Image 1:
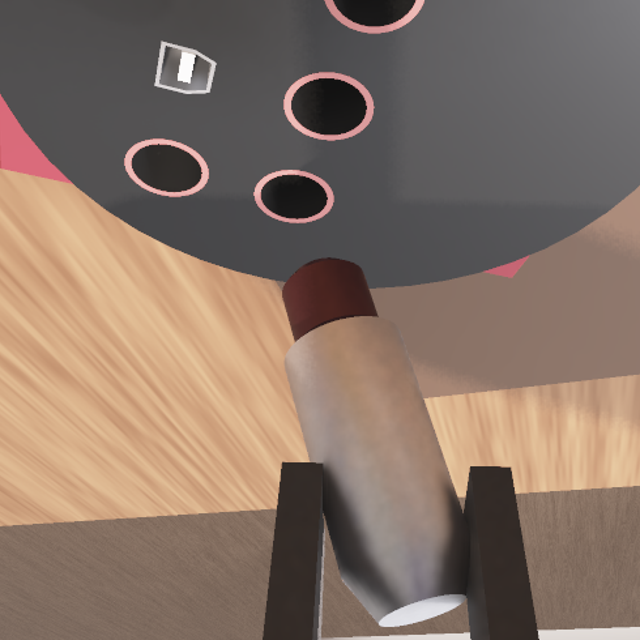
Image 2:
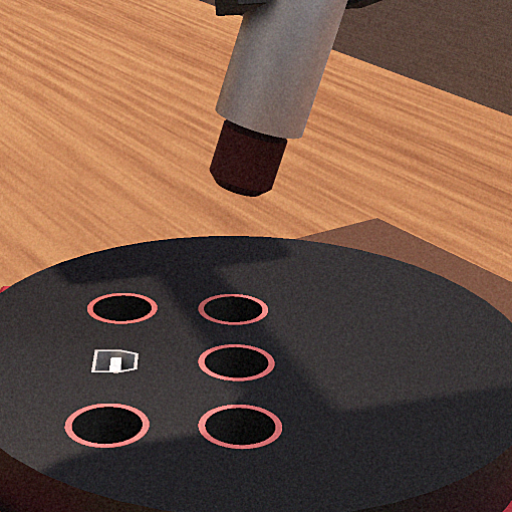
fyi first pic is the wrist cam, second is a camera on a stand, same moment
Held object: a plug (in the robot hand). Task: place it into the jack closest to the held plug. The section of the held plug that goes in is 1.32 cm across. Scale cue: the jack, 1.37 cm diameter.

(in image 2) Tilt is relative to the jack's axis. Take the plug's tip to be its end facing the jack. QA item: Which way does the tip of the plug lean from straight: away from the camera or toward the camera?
The tip leans 5° toward the camera.
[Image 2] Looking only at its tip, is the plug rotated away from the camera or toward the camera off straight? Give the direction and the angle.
Toward the camera, 5°
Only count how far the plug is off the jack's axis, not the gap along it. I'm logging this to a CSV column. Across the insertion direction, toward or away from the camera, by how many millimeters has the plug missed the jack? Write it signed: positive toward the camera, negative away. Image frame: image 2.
-2.0
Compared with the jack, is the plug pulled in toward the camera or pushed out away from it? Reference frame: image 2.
Pushed out
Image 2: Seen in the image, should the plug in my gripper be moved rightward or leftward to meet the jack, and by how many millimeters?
Rightward, 0.6 mm
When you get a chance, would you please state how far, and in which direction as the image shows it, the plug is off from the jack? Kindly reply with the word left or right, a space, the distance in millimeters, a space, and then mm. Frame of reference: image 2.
left 0.6 mm
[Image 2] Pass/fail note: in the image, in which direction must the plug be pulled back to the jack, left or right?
Right
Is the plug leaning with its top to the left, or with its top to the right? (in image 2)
Top to the right
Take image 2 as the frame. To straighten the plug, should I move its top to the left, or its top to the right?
Top to the left
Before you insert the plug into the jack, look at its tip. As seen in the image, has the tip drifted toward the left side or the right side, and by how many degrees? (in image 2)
The left side, 16 degrees
